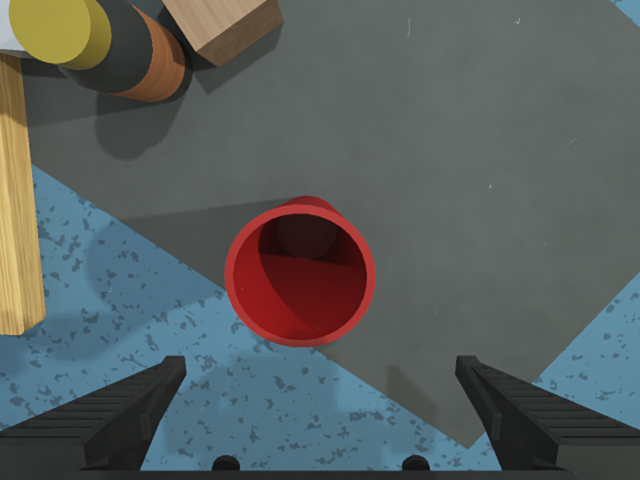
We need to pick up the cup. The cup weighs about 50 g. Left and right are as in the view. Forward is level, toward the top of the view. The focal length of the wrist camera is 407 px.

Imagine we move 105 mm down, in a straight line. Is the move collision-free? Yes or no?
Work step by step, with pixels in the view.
Path of the gripper's tip: (320, 365) to (320, 265)
Height above the table: 133 mm to 28 mm
After 94 mm, the body of the gripper hits the cup at (358, 321).
Answer: No

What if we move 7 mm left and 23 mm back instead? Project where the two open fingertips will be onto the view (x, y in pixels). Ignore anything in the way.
(169, 426) and (427, 426)

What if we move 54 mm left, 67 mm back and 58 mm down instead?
(127, 422) and (300, 422)
